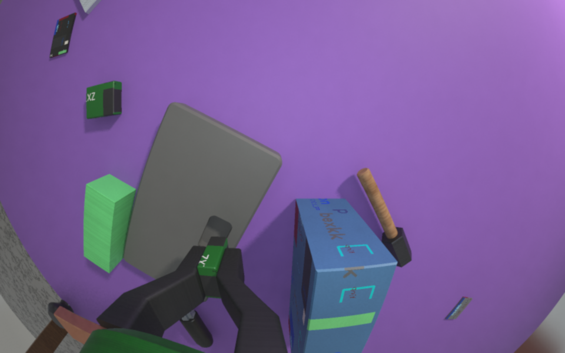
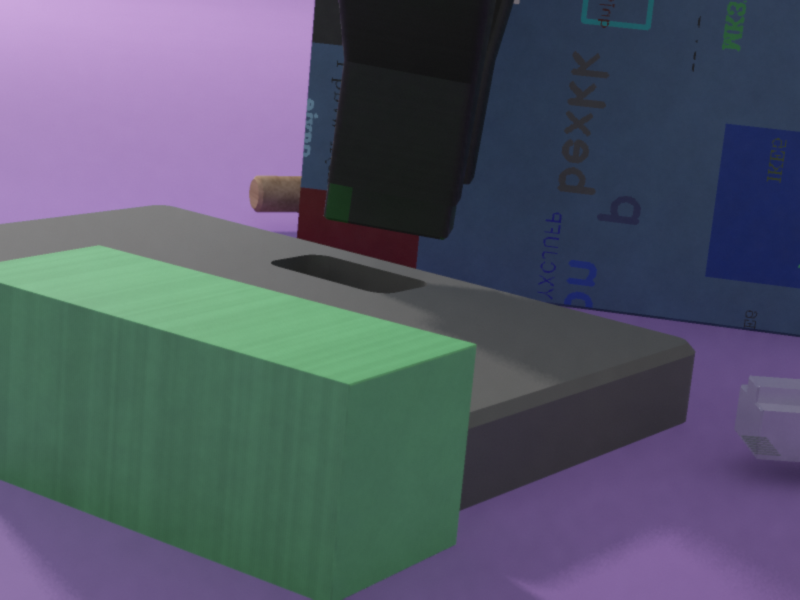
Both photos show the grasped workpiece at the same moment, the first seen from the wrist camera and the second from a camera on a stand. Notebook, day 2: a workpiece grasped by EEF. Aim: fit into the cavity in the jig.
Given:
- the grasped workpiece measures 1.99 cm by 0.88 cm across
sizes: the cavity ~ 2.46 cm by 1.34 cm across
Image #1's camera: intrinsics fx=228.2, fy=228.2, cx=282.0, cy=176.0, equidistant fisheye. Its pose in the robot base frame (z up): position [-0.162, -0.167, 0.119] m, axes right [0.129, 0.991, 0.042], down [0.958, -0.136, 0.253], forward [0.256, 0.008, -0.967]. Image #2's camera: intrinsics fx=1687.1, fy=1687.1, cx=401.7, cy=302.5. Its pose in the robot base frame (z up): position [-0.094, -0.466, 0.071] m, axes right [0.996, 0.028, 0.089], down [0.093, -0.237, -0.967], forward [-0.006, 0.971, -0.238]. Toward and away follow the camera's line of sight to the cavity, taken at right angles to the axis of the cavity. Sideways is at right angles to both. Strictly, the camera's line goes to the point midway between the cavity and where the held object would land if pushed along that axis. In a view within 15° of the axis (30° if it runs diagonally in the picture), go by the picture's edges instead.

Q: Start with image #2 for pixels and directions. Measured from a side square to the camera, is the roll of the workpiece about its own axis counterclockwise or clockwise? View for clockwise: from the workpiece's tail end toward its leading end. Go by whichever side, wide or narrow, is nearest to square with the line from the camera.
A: clockwise
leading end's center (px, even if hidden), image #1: (221, 251)
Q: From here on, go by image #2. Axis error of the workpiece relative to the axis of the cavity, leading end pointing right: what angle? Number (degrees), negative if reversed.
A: -3
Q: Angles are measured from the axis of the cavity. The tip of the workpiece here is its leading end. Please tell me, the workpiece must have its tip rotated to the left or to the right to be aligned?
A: To the right.
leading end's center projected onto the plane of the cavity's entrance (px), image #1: (223, 244)
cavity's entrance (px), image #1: (214, 236)
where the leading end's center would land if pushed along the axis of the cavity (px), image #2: (384, 270)
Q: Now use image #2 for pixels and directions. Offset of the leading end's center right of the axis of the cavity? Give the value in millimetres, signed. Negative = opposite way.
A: 5.7
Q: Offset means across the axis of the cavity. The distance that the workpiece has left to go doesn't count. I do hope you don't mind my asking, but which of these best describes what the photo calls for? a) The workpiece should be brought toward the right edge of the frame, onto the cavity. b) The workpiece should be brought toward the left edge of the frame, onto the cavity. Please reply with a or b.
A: b
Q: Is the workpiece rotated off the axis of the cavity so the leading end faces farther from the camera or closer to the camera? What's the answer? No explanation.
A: farther
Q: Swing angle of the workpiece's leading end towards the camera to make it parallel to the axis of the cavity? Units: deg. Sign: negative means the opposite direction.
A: 2
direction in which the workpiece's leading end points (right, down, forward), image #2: [-0.14, 0.95, 0.27]
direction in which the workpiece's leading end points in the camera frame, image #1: [-0.01, -0.31, 0.95]
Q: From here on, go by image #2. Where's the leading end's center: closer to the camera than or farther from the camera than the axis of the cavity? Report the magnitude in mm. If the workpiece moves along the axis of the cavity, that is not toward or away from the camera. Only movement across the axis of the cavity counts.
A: 4.1 mm farther
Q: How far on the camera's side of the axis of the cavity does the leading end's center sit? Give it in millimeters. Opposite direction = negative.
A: -4.1
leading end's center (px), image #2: (388, 224)
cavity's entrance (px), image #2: (348, 273)
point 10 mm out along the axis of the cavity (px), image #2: (353, 210)
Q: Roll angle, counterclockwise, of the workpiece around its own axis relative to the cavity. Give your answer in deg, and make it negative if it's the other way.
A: 29
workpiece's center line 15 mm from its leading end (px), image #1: (214, 270)
